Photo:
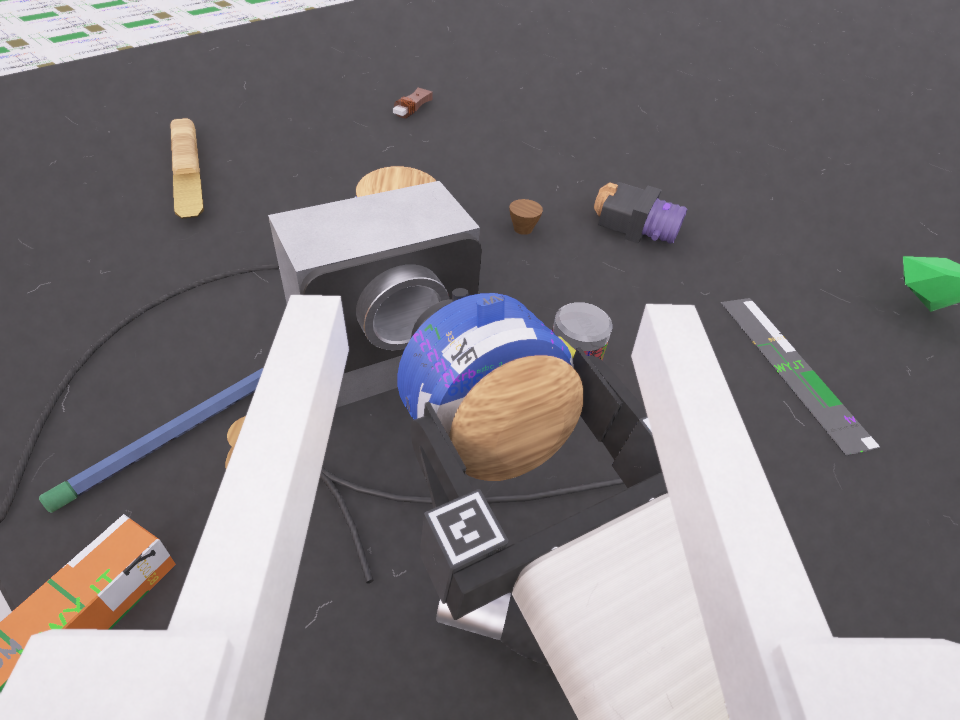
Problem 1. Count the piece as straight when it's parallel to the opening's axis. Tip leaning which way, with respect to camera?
Away from the camera.
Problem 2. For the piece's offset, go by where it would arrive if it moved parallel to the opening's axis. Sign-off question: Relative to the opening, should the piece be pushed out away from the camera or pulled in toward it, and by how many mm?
Out away from the camera, 15.4 mm
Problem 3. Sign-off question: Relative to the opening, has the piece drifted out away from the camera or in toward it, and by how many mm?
In toward the camera, 15.4 mm
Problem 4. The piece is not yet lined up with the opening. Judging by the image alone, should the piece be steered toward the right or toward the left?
Toward the left
